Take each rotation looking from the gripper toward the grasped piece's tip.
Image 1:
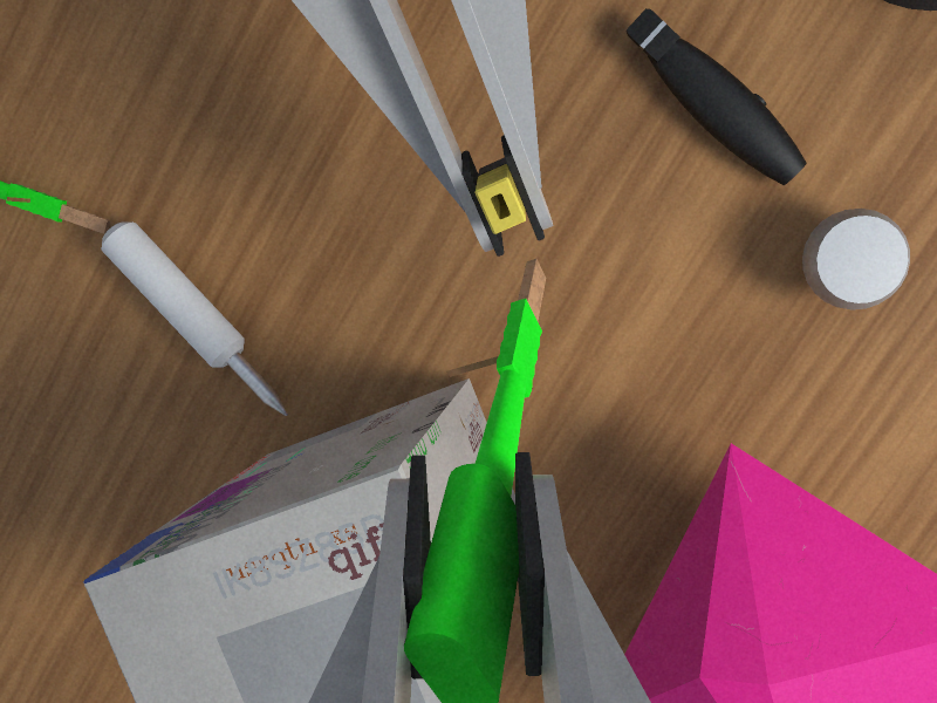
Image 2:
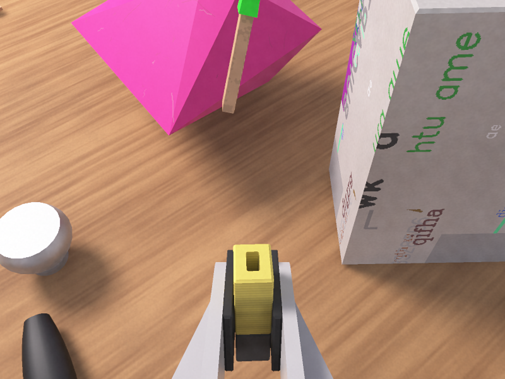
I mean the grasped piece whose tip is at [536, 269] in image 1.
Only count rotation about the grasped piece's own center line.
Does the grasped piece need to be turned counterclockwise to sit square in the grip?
No
